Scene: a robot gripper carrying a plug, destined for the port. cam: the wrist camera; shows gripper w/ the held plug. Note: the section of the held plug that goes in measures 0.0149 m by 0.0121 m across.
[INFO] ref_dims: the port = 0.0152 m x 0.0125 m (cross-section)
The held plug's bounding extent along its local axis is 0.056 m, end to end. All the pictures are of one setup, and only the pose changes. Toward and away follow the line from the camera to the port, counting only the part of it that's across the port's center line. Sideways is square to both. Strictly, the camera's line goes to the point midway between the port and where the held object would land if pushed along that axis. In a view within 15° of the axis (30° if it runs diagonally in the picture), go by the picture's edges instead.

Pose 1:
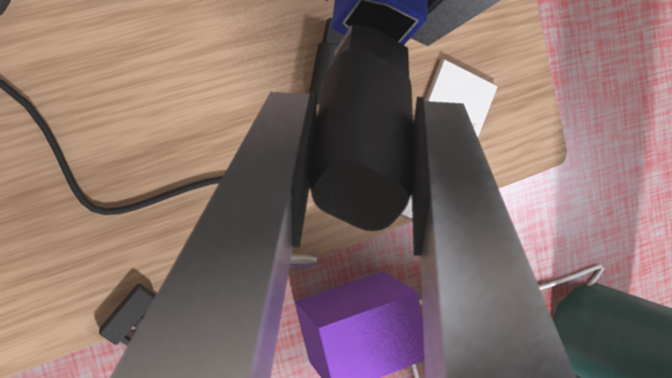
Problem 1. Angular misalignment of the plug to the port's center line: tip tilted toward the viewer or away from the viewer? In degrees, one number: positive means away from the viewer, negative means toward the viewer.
+17

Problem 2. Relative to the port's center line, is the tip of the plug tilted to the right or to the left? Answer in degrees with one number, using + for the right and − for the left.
0

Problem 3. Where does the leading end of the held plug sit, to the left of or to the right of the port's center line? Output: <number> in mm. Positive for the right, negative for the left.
-1.7

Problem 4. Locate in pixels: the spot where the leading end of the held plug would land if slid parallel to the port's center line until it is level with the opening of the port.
(371, 22)

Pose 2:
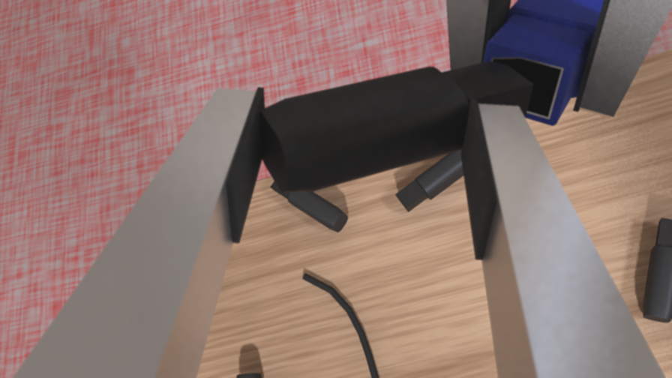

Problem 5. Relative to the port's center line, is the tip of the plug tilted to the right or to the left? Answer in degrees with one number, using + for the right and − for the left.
+32

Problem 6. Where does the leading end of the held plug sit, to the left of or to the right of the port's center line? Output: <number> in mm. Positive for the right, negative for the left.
-1.6

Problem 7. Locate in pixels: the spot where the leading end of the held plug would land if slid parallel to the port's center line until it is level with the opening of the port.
(514, 82)

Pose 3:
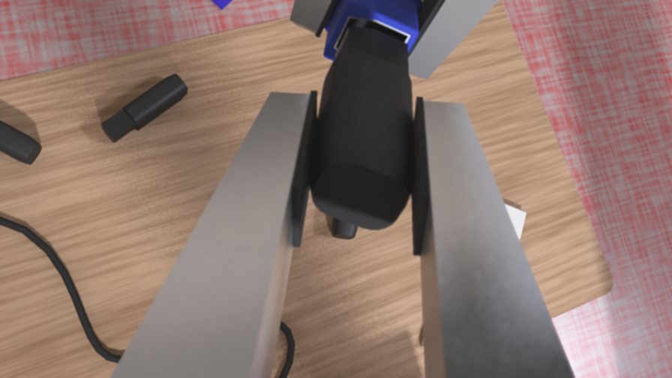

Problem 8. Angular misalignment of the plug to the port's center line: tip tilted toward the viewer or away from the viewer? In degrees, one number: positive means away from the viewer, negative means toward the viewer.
0

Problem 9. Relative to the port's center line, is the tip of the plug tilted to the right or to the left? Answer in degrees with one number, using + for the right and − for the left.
0

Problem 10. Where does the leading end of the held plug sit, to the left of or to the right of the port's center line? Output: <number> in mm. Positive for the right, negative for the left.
0.0

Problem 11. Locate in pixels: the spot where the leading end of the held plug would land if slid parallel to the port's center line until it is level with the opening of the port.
(370, 44)

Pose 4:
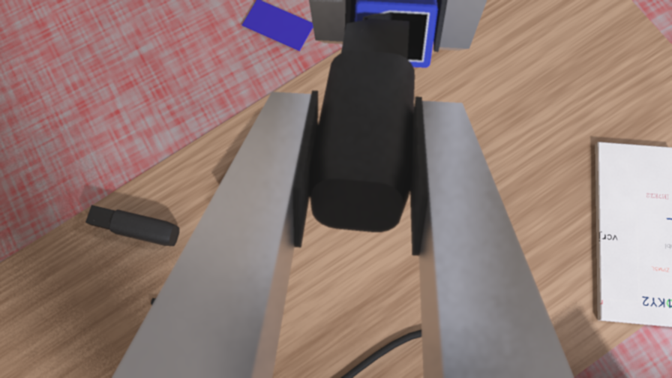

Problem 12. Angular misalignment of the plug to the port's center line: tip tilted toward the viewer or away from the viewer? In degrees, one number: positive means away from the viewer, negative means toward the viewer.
-5

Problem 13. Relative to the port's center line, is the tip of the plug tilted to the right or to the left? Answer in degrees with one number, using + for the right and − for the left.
+2

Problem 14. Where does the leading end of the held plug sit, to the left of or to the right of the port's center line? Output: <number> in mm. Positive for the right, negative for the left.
-4.3

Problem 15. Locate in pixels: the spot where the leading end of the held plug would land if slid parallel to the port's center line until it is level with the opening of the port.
(376, 35)

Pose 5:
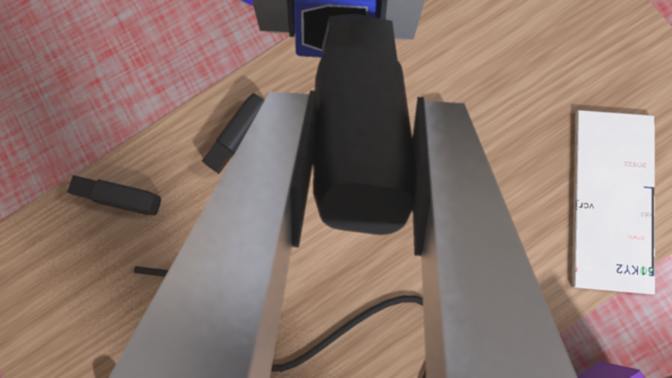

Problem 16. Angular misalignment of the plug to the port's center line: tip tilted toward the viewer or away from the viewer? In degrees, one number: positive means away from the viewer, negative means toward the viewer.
-3

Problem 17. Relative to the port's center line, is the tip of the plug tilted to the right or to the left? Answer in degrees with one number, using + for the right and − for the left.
-5

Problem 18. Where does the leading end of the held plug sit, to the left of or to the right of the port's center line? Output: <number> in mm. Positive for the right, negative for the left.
+5.5

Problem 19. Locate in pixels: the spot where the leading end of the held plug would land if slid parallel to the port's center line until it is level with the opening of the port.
(356, 30)

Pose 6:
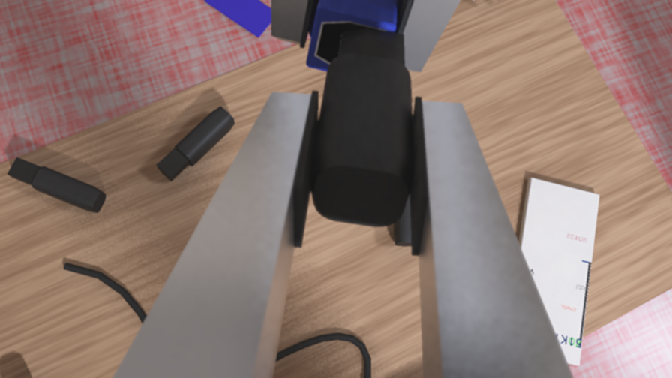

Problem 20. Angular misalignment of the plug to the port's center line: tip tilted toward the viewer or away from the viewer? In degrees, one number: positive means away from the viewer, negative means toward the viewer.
0

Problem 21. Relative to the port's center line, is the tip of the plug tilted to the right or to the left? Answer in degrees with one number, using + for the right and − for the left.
-2

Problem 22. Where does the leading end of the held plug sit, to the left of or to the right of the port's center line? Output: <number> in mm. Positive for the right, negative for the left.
+5.1

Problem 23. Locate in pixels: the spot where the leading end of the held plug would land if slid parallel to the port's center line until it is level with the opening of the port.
(369, 51)

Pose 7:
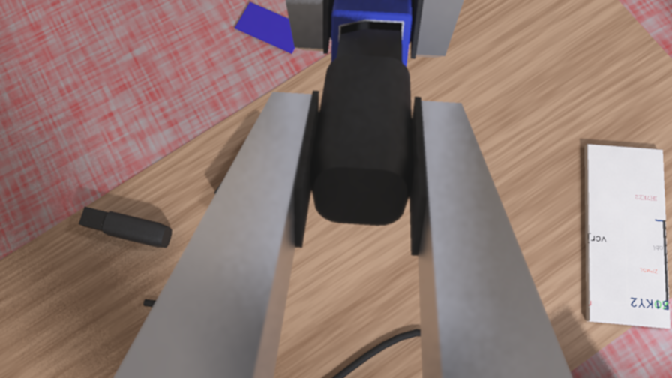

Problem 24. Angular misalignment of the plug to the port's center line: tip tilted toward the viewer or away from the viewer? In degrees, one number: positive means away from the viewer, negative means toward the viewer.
0

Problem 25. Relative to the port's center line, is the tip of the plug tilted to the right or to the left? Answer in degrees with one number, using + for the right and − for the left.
0

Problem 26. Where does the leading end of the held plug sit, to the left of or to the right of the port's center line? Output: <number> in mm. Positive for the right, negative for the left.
0.0

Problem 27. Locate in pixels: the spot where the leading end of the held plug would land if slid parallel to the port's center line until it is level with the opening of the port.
(370, 44)

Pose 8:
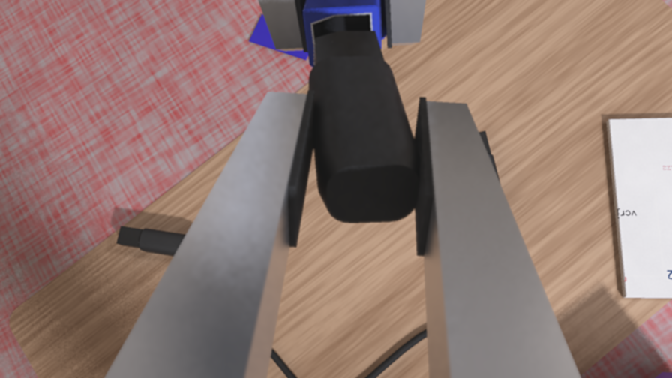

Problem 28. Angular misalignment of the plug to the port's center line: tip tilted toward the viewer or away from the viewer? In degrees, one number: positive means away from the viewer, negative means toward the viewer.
+2

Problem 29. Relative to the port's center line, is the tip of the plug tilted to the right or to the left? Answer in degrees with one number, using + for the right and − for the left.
-9

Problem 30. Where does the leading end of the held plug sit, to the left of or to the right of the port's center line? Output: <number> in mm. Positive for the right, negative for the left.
+0.8

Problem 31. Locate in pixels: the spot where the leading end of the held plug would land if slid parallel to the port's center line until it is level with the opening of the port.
(346, 32)
